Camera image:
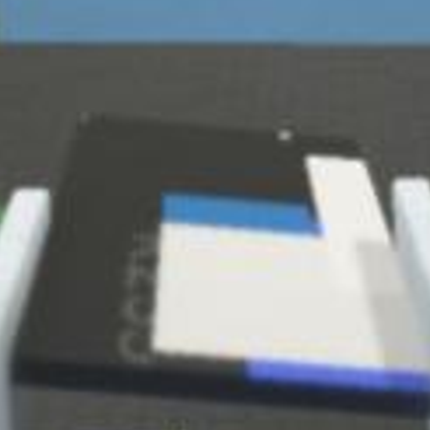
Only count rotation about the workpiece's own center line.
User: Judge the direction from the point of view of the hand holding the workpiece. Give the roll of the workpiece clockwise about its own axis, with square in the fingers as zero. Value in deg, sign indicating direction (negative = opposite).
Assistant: 7.7
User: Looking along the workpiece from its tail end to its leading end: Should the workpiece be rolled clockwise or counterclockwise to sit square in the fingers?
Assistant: Counterclockwise
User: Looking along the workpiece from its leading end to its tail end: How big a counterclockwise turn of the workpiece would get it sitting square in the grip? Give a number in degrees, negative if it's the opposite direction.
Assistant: -7.7
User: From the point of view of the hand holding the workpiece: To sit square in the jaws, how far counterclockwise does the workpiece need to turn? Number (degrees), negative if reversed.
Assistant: 7.7
